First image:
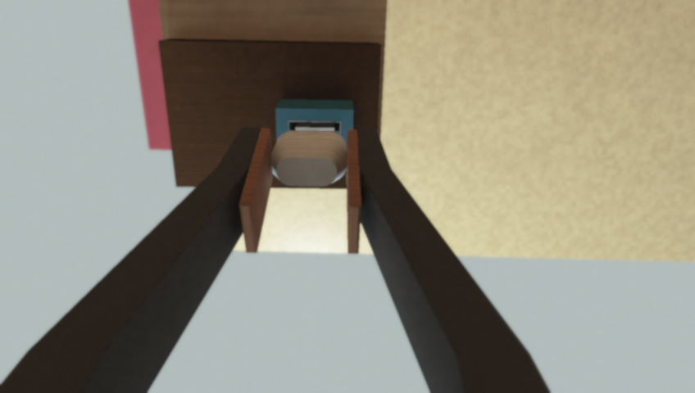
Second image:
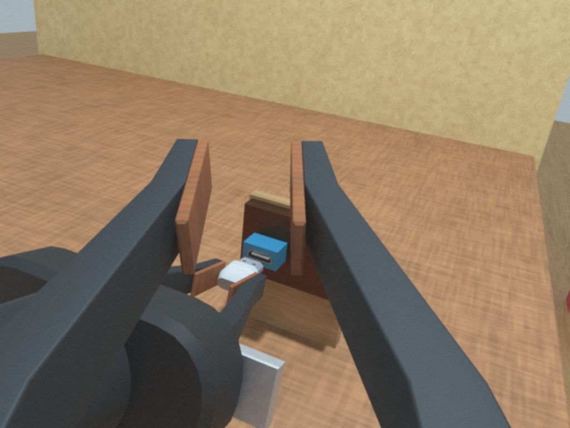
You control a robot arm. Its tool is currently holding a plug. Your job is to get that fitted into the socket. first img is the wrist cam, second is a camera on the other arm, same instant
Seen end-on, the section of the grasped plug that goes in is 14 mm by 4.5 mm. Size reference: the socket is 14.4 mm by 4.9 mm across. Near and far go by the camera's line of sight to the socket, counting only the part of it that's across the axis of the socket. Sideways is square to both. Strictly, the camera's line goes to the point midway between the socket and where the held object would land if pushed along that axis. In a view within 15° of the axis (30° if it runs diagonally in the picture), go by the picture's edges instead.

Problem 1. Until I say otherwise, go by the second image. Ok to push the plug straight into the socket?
Yes. It's lined up and straight, so guide it straight in.
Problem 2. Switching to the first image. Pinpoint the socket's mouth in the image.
(314, 130)
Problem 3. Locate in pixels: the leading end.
(313, 138)
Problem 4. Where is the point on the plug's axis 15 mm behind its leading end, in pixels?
(309, 155)
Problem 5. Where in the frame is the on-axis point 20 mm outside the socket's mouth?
(310, 150)
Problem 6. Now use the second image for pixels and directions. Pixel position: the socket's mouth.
(259, 256)
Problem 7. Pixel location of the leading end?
(252, 262)
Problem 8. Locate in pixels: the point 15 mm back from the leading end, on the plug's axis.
(239, 274)
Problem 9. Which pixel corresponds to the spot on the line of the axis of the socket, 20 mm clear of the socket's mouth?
(242, 271)
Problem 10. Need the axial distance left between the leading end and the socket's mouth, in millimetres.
8.6
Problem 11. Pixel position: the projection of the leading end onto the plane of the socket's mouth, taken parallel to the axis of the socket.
(259, 256)
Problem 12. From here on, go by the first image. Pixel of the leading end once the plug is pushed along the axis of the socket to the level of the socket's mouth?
(314, 130)
